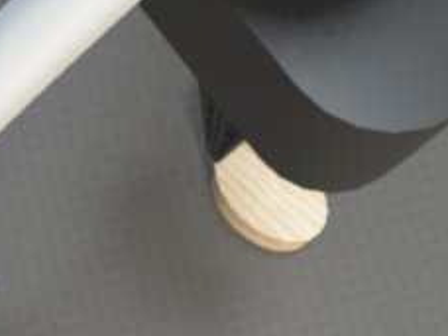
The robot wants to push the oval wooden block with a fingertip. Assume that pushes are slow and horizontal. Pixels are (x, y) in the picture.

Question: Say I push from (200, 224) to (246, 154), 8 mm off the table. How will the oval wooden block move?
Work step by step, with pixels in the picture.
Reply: In the picture, it goes mostly up.
The center of mass is at (266, 194). Projected to the push's height, it's at (264, 198).
The push's line passes left of the center of mass.
Pushing up, left of the center of mass, turns it clockwise.
Answer: It slides, and turns clockwise by about 45° (seen from above).
